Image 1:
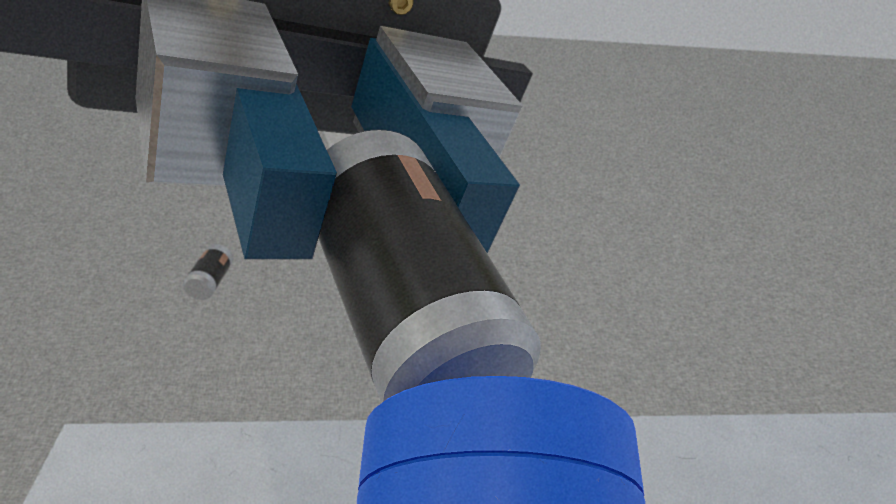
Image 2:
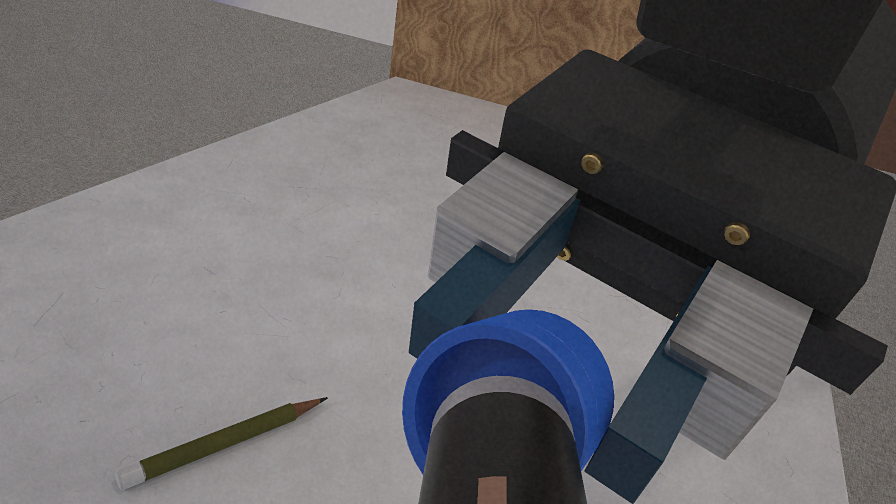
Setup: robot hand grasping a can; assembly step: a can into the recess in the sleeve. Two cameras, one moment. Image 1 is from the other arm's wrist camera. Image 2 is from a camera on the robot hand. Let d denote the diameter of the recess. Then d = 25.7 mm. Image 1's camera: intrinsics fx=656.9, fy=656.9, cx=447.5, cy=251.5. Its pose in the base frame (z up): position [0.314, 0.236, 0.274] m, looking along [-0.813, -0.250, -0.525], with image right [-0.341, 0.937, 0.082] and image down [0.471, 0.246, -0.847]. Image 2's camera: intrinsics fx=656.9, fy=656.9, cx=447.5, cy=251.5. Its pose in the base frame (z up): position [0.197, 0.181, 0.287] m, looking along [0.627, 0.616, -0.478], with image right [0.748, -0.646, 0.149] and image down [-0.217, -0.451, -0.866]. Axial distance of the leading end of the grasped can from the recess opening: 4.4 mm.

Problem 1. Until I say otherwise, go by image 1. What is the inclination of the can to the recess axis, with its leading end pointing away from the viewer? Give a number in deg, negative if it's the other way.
-8
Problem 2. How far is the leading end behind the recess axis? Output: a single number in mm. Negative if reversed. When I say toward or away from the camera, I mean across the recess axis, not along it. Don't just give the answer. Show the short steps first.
Image 1: leading end at x=471, y=391, recess at x=498, y=432
Image 2: leading end at x=501, y=431, recess at x=488, y=421
Let g be the gap along the axis, d the offset away from image 1's camera, and s the offset to the right in image 1
s ≈ -3.2 mm
In image 1 it looks 4.7 mm out along the axis: 0.93 g - 0.36 d - 0.01 s = 4.7
In image 2 it looks -0.7 mm out along the axis: 0.42 g + 0.82 d + 0.39 s = -0.7
Solving: g = 4.4 mm, d = -1.6 mm
Answer: -1.6
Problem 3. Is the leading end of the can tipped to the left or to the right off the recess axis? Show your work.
Leading end at x=471, y=391
30 mm back along its center line: x=390, y=230
If it were straight, that would be at x=474, y=199
The difference has a component of 84.4 px to the left
At about 6.79 px/mm, that's 84.4 / 6.79 = 12.4 mm
Its rear end leans asin(12.4 / 30) = 24° that way, so its leading end points to the right
Answer: Right
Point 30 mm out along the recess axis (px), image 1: x=496, y=229
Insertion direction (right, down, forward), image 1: [-0.04, 0.80, -0.59]
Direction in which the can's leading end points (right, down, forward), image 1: [0.37, 0.65, -0.66]
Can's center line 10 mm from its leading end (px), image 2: x=501, y=473
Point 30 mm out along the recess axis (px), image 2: x=398, y=485
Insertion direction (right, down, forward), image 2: [0.40, -0.01, 0.92]
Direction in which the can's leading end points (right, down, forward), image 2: [0.07, -0.31, 0.95]
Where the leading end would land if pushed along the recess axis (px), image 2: x=510, y=424
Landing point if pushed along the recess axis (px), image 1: x=470, y=427
